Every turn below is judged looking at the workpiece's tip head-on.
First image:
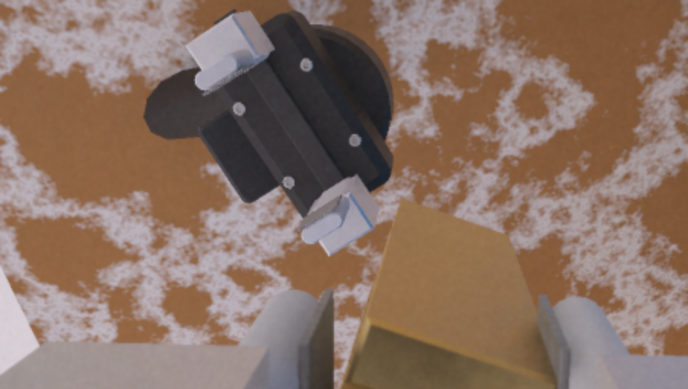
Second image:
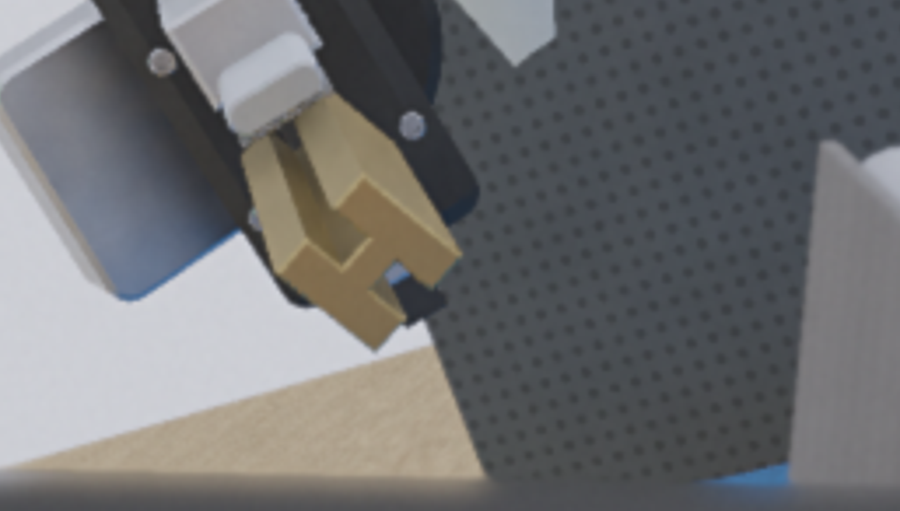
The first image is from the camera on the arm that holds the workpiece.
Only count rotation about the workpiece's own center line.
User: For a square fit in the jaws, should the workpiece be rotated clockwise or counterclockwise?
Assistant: Clockwise

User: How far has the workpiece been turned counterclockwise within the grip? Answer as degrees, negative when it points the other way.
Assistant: +18
